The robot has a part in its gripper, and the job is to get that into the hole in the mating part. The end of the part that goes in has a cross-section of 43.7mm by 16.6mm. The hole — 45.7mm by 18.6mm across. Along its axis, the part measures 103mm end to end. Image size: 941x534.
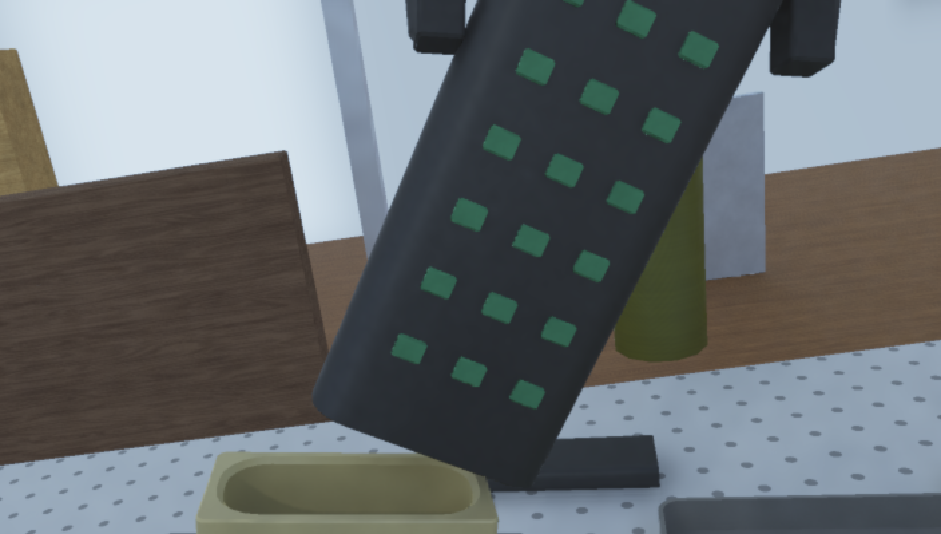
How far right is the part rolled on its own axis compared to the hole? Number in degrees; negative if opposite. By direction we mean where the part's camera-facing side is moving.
0.2
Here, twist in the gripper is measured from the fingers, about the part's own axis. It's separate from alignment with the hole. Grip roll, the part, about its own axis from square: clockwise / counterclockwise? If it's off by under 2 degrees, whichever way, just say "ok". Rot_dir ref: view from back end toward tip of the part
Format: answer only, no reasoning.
ok
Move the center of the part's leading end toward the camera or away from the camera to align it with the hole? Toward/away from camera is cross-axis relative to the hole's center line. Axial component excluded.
toward
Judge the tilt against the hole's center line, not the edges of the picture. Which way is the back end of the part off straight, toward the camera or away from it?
Away from the camera, by 2.9°.
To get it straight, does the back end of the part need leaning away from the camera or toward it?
Toward the camera
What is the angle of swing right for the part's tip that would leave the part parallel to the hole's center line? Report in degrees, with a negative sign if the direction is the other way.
21.0
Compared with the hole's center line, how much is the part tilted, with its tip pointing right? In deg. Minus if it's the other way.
-21.0
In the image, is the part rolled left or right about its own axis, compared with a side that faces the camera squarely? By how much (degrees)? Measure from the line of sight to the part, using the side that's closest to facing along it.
right, 15.2 degrees
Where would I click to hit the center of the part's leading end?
(423, 436)
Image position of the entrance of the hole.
(349, 483)
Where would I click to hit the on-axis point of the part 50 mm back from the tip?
(542, 181)
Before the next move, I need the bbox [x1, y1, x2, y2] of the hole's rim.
[222, 458, 472, 511]
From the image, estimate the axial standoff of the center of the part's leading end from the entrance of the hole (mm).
10 mm
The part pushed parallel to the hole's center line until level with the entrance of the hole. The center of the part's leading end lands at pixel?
(421, 483)
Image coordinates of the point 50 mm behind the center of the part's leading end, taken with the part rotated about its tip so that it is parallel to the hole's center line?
(437, 159)
